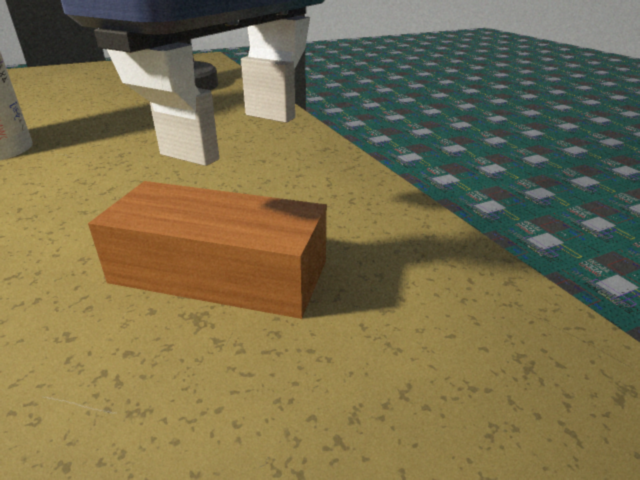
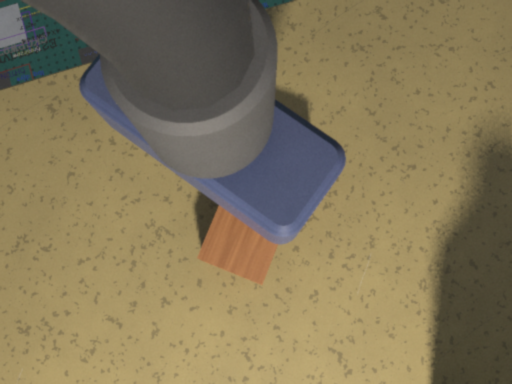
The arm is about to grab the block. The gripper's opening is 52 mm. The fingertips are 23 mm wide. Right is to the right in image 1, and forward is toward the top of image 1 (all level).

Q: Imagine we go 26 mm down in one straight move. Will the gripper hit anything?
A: No
